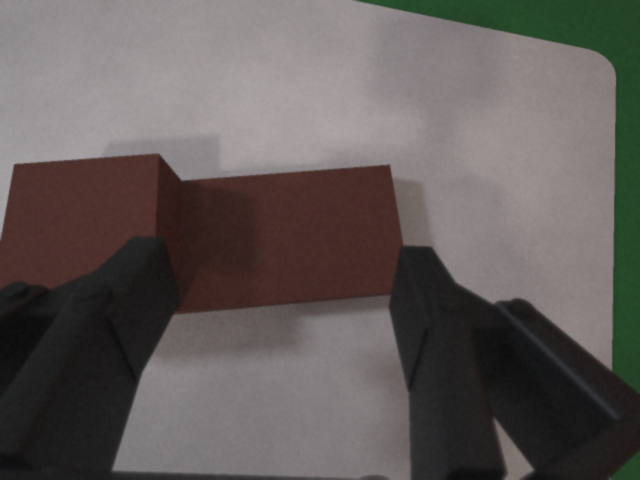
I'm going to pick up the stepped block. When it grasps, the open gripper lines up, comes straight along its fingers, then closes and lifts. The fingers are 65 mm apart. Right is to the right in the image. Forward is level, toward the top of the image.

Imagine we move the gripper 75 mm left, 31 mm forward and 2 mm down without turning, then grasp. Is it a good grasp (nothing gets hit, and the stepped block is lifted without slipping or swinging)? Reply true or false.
false
